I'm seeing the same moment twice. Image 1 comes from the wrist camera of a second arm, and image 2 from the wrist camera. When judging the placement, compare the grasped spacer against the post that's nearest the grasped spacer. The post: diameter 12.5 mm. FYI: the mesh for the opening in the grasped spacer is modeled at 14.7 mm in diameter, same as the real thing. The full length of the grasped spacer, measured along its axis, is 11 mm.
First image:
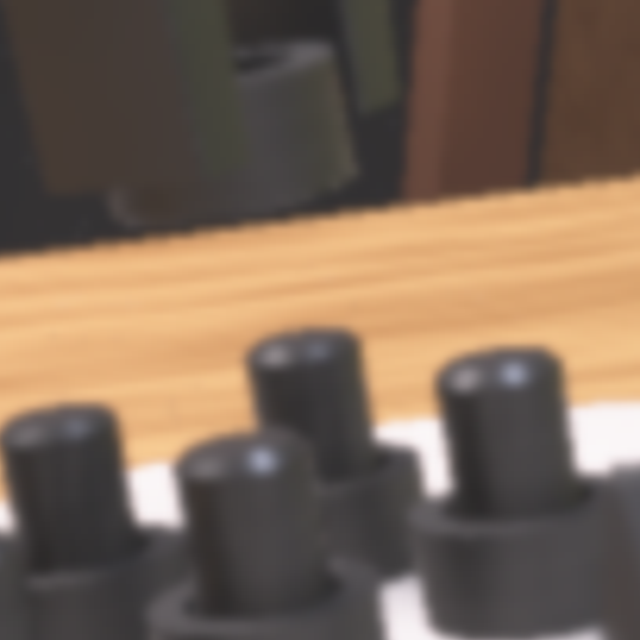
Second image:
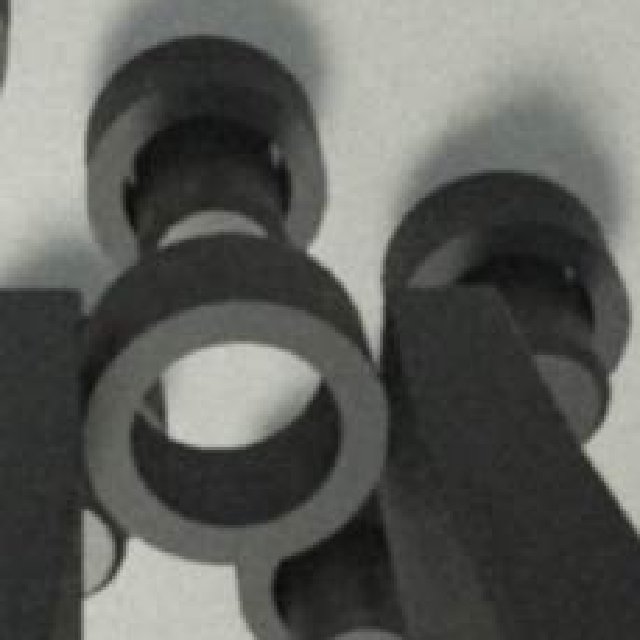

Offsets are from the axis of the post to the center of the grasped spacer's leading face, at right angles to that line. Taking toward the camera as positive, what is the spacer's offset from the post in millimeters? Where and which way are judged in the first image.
1.0 mm

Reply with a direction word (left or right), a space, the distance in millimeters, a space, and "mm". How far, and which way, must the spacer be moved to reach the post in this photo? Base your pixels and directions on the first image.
left 3.3 mm

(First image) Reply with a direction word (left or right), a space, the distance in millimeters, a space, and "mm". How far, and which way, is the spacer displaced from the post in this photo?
right 3.3 mm

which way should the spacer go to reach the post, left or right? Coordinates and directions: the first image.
left
